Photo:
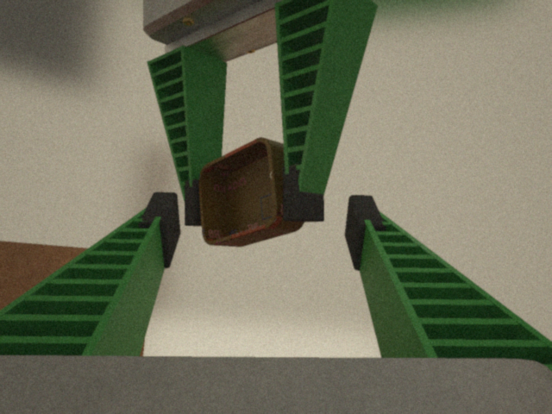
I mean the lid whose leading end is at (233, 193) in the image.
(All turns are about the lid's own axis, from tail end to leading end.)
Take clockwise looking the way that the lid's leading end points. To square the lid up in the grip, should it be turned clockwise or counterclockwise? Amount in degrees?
Counterclockwise, 10°

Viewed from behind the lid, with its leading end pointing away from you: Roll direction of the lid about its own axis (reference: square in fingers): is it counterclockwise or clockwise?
Clockwise
